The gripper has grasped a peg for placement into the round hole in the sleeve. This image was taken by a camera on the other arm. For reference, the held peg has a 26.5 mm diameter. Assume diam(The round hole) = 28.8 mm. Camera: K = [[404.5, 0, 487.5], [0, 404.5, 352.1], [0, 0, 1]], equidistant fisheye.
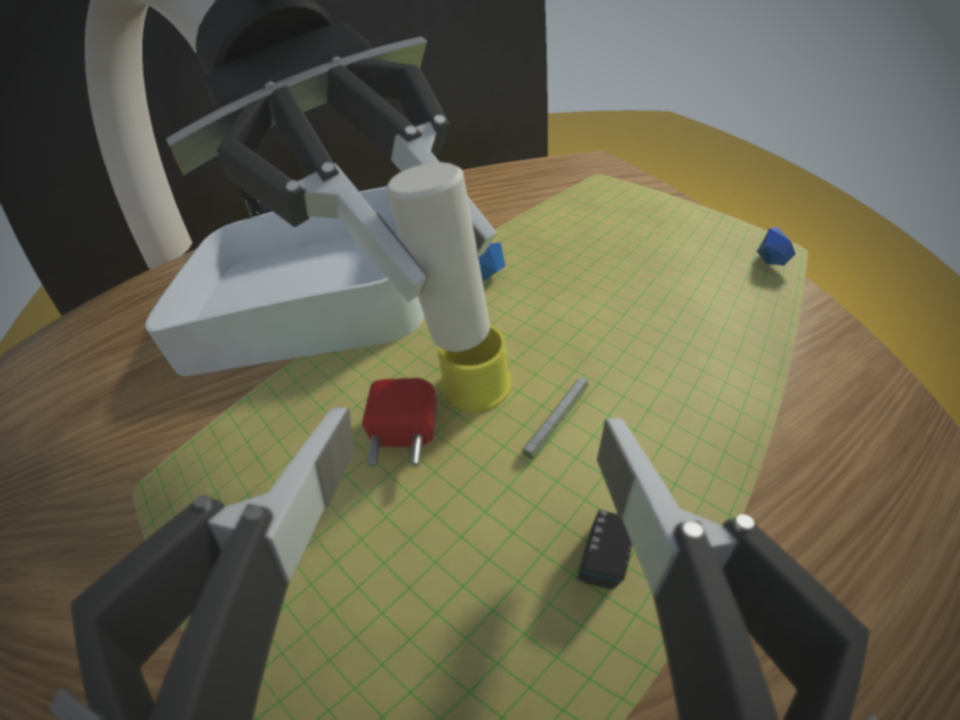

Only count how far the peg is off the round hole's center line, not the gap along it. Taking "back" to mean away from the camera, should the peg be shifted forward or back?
back

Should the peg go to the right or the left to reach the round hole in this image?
The right

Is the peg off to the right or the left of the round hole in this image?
The left

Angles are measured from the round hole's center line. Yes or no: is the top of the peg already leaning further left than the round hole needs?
yes

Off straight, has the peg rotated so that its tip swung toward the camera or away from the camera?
Away from the camera

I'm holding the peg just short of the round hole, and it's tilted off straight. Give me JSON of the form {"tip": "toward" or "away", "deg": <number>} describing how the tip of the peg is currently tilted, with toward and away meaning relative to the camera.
{"tip": "away", "deg": 3}
